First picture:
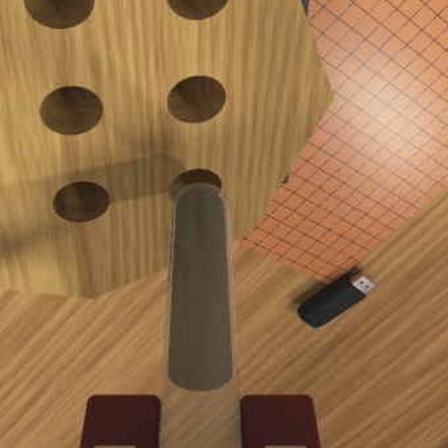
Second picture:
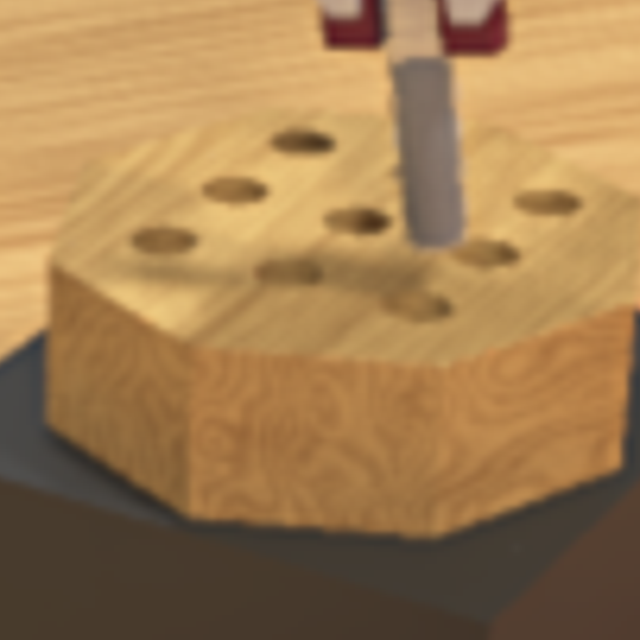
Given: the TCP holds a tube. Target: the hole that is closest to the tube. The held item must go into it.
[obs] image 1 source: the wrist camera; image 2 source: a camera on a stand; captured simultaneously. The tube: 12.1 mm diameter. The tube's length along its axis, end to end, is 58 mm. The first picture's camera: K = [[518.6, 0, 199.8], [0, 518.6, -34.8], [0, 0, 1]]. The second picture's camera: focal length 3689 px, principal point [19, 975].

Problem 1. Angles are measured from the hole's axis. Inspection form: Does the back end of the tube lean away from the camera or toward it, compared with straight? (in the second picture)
The back end leans 3° away from the camera.
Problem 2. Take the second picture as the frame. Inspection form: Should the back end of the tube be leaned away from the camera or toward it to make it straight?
The back end should be leaned 3° toward the camera.
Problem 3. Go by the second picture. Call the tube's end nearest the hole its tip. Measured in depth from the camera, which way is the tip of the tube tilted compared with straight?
Toward the camera
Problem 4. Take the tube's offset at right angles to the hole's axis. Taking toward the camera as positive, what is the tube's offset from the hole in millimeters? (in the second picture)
-6.6 mm
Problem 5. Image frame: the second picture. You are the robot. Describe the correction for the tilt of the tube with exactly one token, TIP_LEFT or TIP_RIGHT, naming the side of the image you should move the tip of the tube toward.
TIP_LEFT
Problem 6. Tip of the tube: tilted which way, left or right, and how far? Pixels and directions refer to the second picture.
8° to the right
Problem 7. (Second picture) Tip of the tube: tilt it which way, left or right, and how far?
8° to the left
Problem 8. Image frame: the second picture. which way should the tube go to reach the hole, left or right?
left
